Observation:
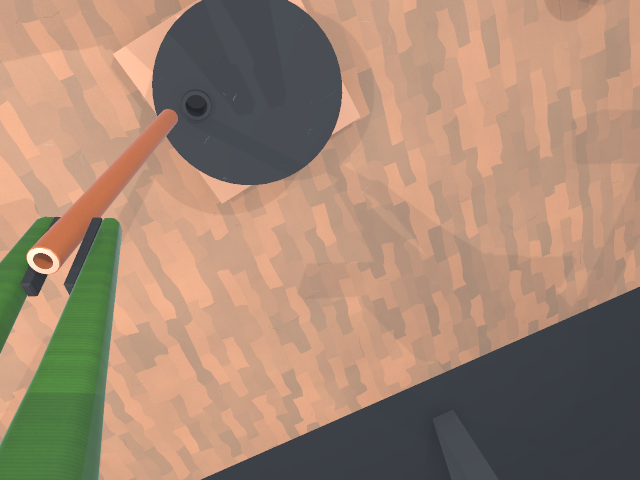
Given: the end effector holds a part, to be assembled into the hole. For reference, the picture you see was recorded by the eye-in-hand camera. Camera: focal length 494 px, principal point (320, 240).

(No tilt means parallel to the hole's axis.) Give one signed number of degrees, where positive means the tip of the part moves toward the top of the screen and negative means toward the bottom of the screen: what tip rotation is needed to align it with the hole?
-4.6

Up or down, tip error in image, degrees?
Up 4.6°

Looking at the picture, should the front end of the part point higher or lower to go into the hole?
lower

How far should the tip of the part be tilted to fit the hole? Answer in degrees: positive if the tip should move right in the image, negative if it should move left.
-12.0°

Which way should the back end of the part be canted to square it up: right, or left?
It should be canted right.

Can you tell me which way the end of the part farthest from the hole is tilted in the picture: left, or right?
Left

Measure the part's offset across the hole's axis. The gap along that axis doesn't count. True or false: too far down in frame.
True

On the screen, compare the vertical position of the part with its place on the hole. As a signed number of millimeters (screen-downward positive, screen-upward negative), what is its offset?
+2 mm

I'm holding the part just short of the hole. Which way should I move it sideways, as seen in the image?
Right.
